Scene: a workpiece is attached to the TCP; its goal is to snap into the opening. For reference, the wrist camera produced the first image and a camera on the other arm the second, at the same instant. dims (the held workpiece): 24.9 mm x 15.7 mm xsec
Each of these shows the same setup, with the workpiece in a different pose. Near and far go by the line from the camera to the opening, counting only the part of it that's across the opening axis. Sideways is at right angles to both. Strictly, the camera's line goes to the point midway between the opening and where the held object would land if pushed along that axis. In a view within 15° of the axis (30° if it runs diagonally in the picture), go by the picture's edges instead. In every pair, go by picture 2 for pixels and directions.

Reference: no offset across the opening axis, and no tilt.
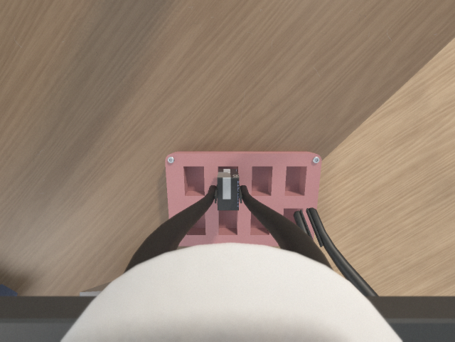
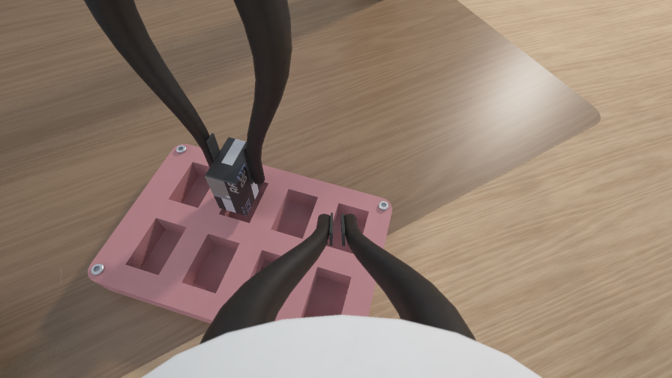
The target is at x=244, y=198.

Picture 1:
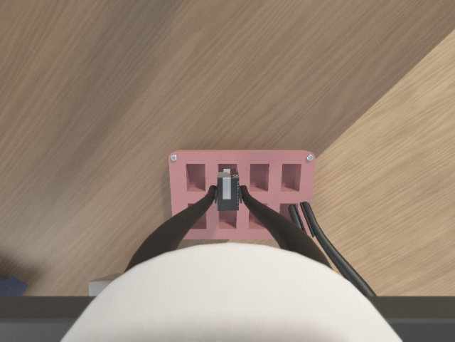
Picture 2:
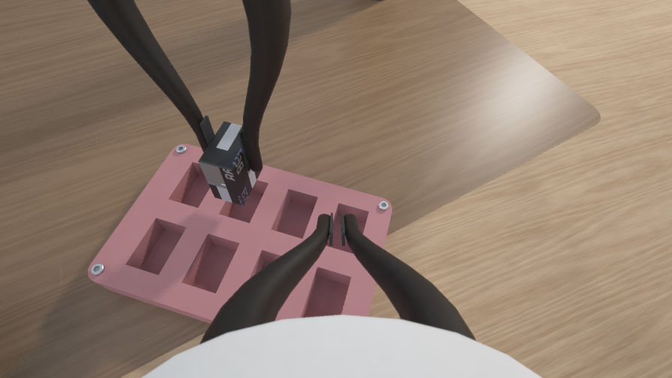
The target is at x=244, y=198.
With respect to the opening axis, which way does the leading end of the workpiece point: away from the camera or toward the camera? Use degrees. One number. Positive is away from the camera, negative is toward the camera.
0

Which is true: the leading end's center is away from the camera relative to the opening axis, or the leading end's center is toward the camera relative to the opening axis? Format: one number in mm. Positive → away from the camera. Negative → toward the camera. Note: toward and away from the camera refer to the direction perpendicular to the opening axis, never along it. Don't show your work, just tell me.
-0.4

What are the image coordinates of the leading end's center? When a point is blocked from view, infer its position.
x=239, y=182

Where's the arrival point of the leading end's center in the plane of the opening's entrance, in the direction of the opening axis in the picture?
x=244, y=198

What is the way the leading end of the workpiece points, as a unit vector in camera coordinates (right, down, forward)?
[-0.06, 0.53, 0.84]

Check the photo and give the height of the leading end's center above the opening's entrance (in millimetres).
16.5 mm

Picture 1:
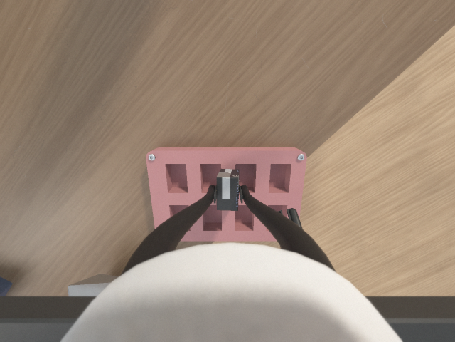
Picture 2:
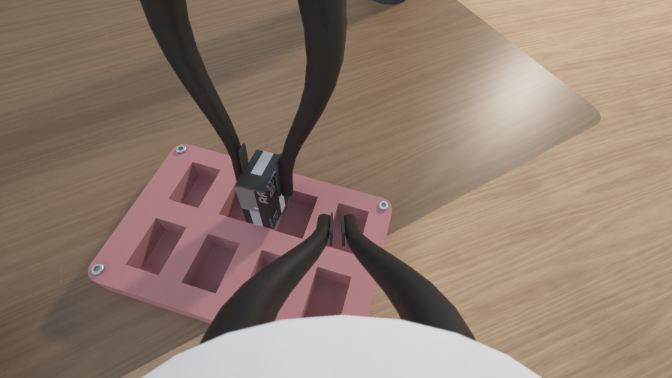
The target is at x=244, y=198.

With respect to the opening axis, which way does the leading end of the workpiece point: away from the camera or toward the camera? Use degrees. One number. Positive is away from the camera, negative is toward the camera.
-7

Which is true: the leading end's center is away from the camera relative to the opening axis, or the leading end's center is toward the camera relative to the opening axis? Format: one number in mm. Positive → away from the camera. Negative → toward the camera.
-12.1

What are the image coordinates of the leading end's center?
x=269, y=208

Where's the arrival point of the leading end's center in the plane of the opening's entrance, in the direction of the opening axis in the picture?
x=270, y=210

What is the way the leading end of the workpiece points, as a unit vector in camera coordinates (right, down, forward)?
[-0.02, 0.62, 0.78]

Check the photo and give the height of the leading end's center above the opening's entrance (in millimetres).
2.8 mm

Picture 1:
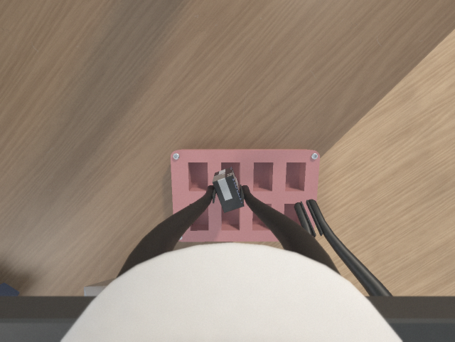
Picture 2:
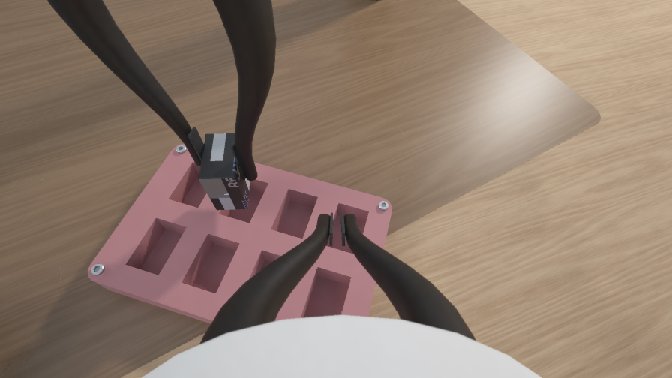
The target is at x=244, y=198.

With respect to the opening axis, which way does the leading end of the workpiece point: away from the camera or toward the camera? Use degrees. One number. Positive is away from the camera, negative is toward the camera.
2

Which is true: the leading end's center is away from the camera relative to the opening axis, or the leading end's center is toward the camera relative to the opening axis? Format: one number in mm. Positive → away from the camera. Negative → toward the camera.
-0.6

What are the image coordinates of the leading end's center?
x=234, y=189

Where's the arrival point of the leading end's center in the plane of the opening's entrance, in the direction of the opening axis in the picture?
x=238, y=200

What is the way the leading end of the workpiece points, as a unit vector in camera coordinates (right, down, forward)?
[-0.04, 0.49, 0.87]

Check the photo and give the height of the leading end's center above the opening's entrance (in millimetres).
12.4 mm

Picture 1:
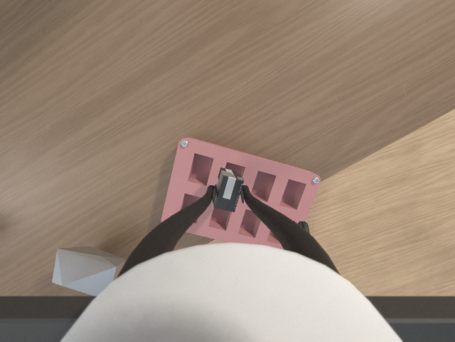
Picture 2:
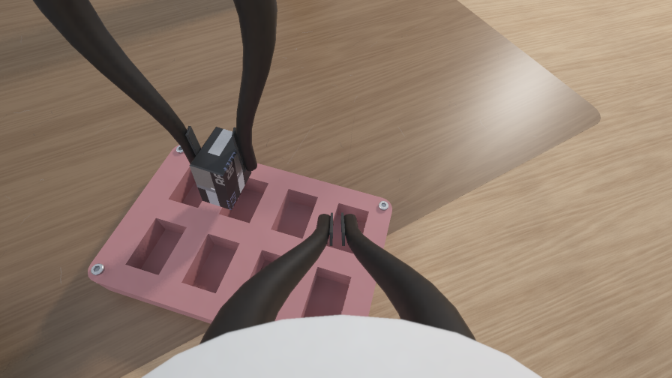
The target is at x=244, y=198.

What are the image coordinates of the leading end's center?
x=228, y=187

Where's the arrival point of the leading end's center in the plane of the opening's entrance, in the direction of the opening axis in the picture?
x=232, y=199

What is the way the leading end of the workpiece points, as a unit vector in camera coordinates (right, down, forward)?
[-0.13, 0.54, 0.83]

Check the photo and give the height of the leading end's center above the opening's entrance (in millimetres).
12.7 mm

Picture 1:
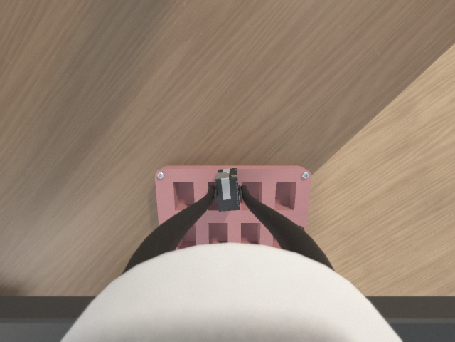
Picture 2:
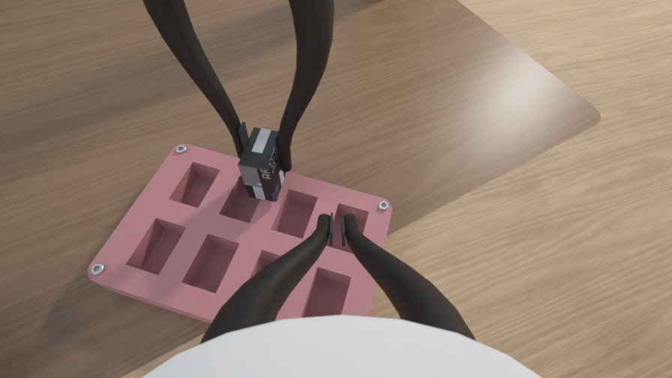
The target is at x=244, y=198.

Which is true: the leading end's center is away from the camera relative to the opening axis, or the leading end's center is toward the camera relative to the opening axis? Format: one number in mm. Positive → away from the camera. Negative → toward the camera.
5.4

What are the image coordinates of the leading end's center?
x=269, y=181

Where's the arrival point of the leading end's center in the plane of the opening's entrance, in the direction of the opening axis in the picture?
x=269, y=184

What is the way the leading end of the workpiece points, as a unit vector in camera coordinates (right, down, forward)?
[-0.03, 0.53, 0.85]

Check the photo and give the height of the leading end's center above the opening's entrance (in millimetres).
2.3 mm
